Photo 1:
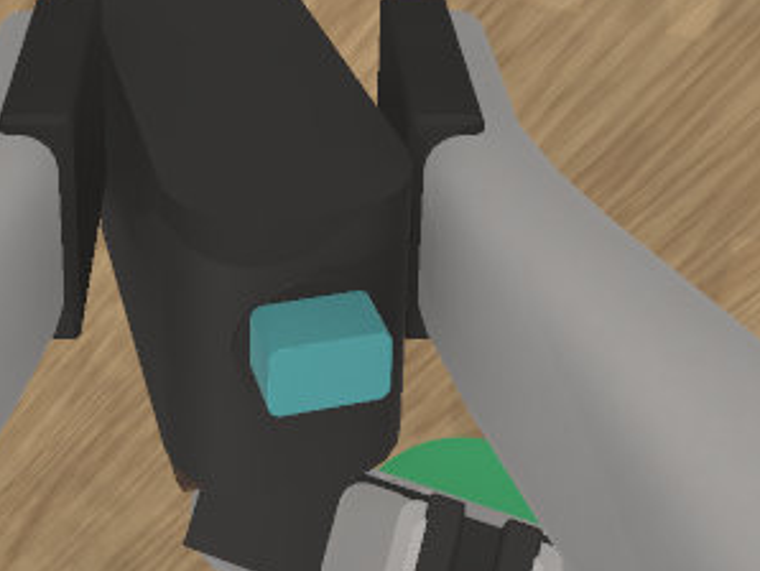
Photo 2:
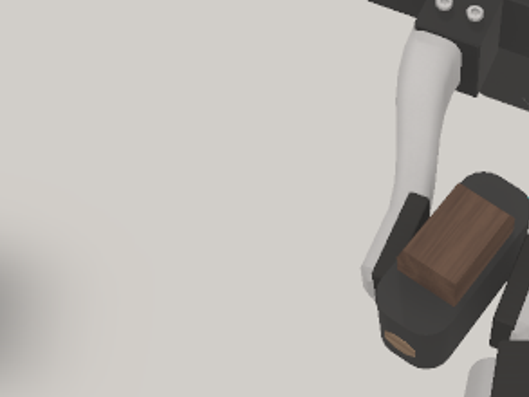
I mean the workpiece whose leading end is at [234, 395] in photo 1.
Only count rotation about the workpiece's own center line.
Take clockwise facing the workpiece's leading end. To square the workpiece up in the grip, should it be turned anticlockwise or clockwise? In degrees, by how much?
Anticlockwise, 14°
